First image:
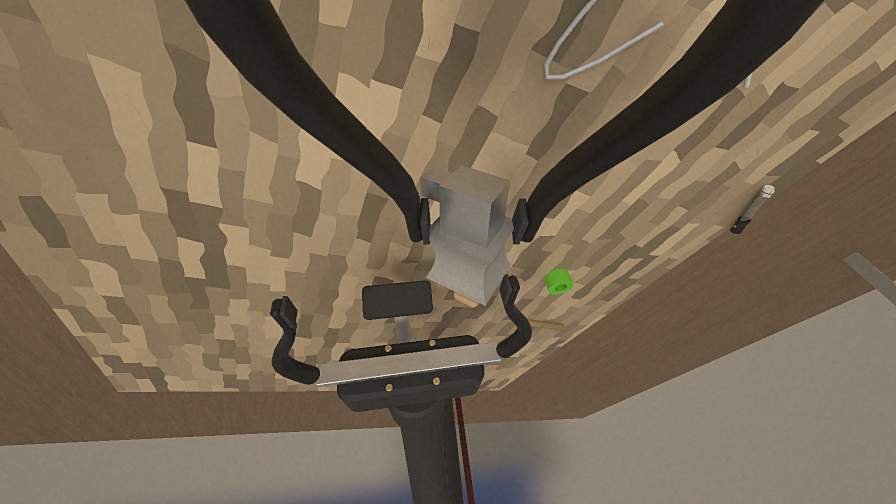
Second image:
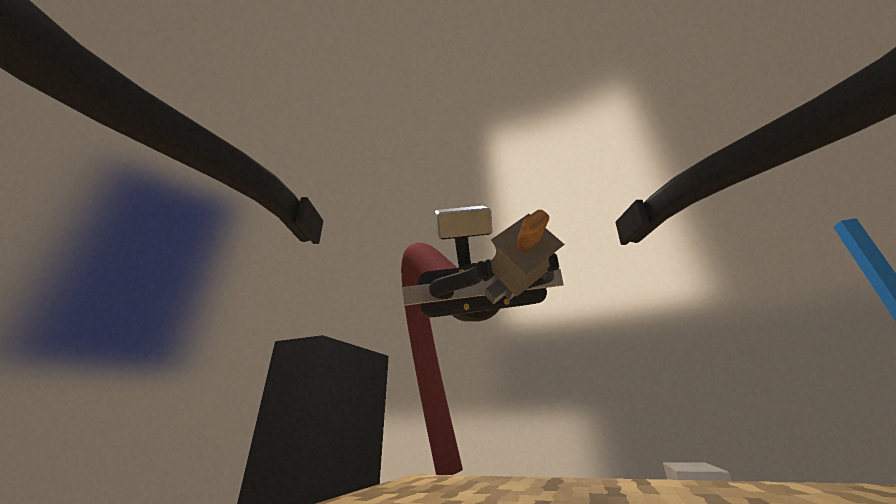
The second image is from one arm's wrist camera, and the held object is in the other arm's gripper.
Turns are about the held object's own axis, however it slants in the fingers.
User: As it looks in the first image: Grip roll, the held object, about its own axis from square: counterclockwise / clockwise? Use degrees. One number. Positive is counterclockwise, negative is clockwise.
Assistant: -30.7
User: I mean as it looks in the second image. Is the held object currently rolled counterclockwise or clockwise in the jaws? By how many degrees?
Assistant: Counterclockwise, 30.7°
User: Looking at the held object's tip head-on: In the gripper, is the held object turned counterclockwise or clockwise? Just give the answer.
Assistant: Counterclockwise
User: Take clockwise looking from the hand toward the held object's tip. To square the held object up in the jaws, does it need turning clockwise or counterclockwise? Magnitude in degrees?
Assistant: Counterclockwise, 30.7°
